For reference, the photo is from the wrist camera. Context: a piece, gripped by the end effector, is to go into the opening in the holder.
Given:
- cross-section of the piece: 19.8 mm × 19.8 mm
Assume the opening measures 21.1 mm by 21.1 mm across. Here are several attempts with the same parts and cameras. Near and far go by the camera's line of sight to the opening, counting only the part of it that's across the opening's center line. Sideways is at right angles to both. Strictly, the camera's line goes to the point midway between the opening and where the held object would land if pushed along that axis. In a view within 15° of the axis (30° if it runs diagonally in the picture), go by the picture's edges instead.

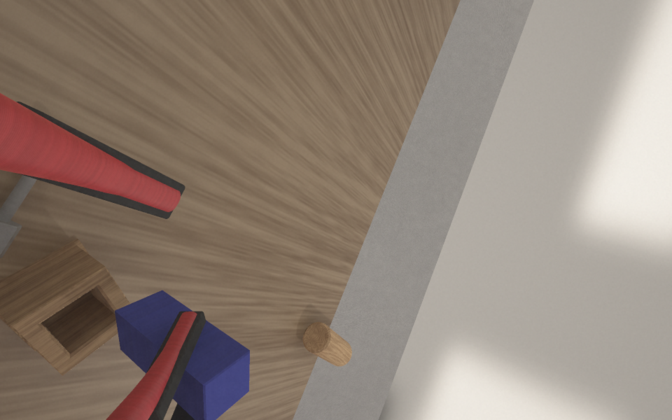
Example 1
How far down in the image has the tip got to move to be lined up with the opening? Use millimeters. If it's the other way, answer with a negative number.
14.0
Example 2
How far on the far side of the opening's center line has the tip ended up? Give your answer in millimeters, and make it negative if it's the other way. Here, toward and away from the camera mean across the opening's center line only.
6.9
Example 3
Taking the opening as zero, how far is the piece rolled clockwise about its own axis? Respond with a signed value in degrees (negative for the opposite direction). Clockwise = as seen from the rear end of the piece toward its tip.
19
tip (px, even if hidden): (141, 318)
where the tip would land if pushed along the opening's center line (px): (123, 304)

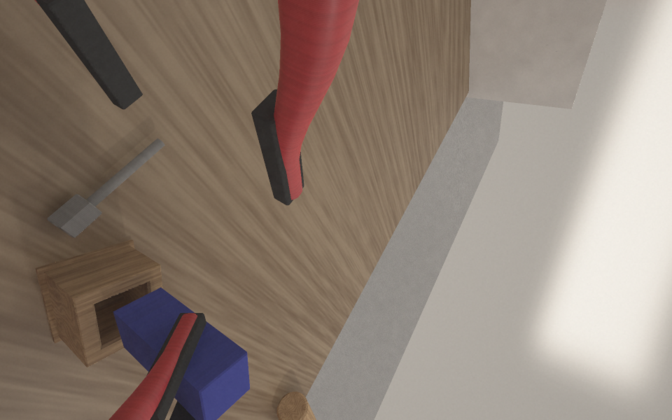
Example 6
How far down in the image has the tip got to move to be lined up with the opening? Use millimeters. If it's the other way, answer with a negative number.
3.1
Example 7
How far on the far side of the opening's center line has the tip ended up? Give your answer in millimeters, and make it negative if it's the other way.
2.1
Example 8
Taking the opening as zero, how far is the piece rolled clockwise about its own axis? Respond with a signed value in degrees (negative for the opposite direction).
-6
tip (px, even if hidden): (142, 316)
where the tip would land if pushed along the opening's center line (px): (135, 310)

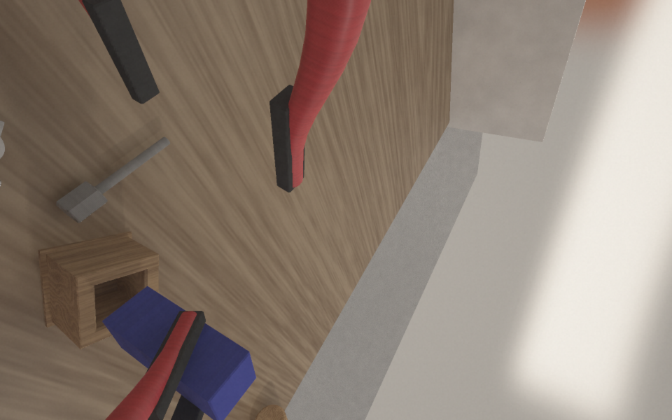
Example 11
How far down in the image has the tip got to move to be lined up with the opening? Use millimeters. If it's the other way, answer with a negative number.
-2.7
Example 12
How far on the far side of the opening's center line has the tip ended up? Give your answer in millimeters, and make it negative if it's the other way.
-2.0
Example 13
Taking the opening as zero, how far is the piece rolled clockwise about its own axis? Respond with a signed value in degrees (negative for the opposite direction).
-23
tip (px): (133, 316)
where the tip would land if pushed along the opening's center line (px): (114, 301)

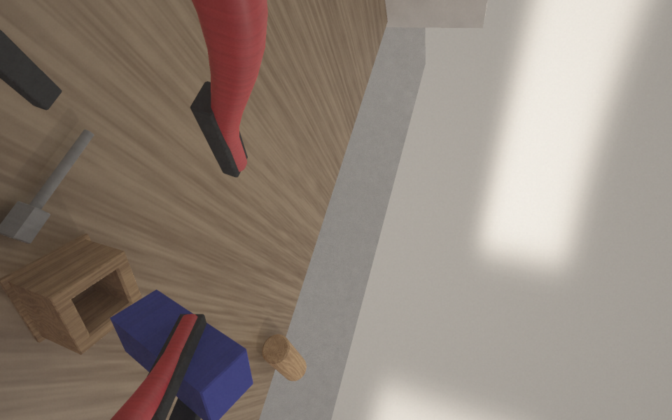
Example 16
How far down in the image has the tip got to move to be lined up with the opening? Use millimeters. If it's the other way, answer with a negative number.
-1.5
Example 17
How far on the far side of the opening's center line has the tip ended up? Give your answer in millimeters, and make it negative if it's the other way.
-1.9
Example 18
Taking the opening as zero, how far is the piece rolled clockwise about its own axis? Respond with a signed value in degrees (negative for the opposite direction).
0
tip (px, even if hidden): (140, 319)
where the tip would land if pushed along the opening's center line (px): (98, 303)

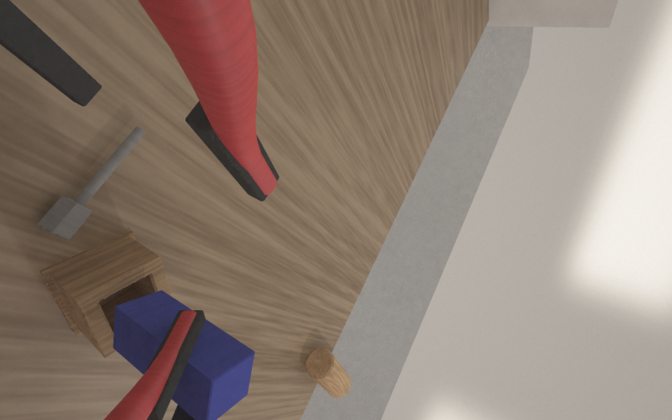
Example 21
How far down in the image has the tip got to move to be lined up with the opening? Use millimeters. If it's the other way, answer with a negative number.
-2.1
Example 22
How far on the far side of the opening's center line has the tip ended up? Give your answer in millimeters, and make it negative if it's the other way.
-0.6
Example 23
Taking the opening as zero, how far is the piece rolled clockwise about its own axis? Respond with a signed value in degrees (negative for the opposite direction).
19
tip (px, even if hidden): (137, 317)
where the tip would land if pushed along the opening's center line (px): (128, 309)

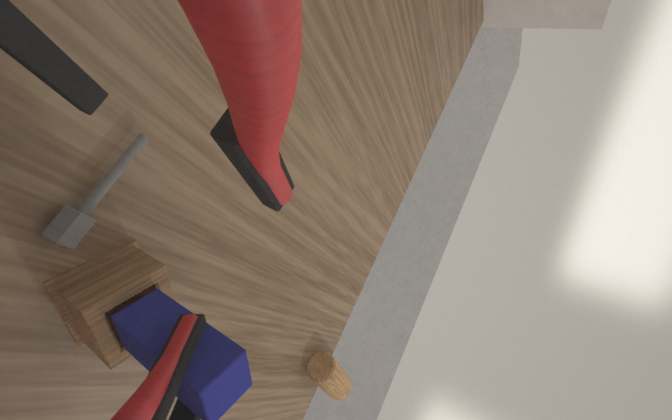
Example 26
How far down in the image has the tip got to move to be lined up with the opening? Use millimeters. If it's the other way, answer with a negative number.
0.0
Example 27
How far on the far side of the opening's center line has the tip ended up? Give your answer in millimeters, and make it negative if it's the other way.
0.0
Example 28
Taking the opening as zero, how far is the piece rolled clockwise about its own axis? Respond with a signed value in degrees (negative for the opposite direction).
0
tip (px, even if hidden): (141, 318)
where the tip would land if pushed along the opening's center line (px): (139, 316)

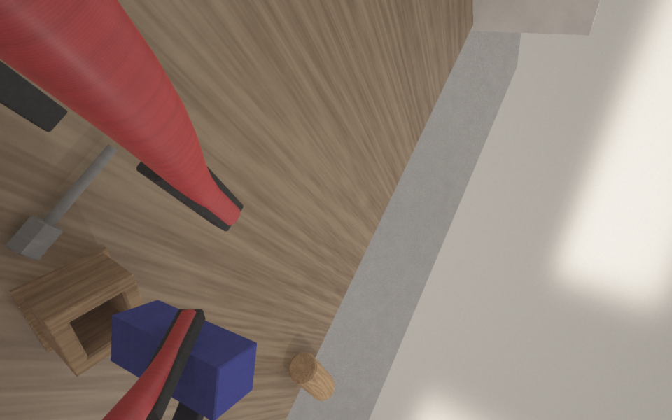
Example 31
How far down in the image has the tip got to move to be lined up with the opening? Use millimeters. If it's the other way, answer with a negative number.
5.9
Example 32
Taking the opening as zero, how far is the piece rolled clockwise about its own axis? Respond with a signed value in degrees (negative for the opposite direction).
22
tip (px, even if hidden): (134, 328)
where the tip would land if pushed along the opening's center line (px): (114, 311)

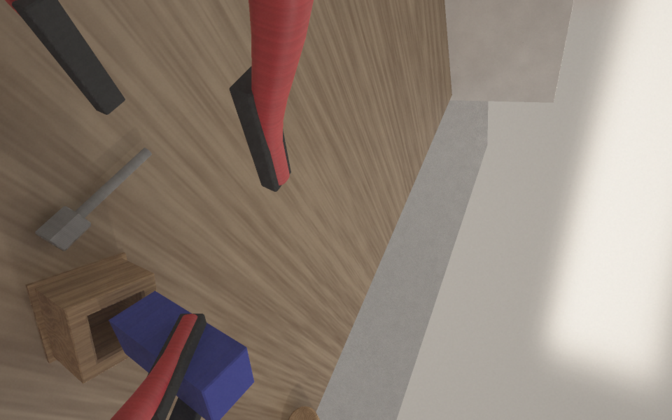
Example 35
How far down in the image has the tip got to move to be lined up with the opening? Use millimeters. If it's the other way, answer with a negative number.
5.0
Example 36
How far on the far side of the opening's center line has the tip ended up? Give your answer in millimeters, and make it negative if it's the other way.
3.1
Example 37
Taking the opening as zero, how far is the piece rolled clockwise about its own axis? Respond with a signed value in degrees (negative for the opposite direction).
-11
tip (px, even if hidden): (139, 321)
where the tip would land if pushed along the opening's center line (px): (135, 318)
